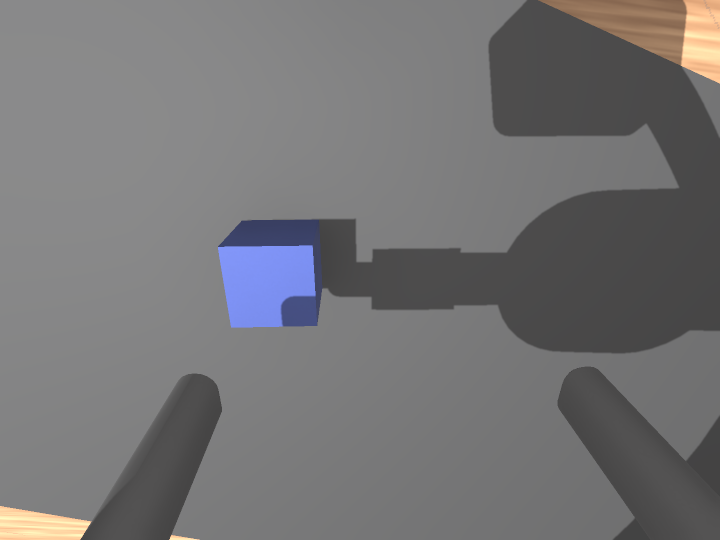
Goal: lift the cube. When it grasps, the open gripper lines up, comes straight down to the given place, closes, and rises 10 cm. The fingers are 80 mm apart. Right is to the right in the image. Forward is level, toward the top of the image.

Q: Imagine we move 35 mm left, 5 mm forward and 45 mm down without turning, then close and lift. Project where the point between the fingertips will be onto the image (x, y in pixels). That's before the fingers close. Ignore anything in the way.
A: [276, 289]

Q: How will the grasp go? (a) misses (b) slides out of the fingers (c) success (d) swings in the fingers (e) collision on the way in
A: c
